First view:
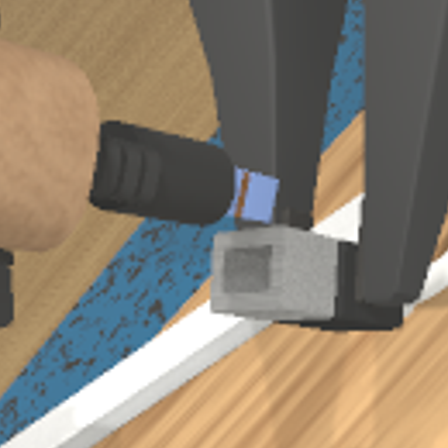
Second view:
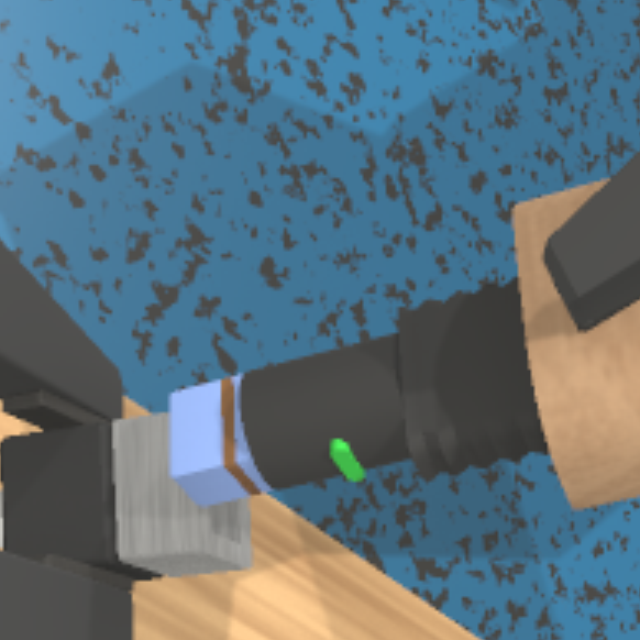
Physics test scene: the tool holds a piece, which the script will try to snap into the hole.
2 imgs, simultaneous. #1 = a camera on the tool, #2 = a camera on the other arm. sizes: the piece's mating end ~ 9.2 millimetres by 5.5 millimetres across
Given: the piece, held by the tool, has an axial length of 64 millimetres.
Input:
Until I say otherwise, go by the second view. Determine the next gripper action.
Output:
Swing the piece's tail end 5° toward the bottom of the picture and 6° toward the viewer, pivoting on its leading end. Turn it 16° anticlockwise, as seen from its tail end. Shift the piece 4.2 mm toward the bottom of the picture and 8.6 mm away from the viewer. Then push it straight in.
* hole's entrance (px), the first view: x=246, y=270
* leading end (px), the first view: x=250, y=194
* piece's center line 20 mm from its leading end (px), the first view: x=130, y=170
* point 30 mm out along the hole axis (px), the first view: x=40, y=230
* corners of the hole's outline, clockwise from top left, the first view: x=223, y=249, x=272, y=244, x=269, y=291, x=221, y=294
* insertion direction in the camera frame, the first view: [0.66, 0.03, 0.75]
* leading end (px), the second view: x=183, y=451
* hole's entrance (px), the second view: x=224, y=491
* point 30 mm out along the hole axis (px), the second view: x=503, y=455
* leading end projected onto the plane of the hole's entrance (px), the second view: x=172, y=452
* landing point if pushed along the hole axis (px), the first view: x=257, y=195
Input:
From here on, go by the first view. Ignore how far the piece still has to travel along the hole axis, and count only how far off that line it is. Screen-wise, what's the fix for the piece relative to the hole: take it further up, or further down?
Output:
Take it further down on the screen.
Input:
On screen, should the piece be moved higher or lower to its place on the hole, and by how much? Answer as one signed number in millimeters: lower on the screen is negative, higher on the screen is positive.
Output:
-9.6 mm
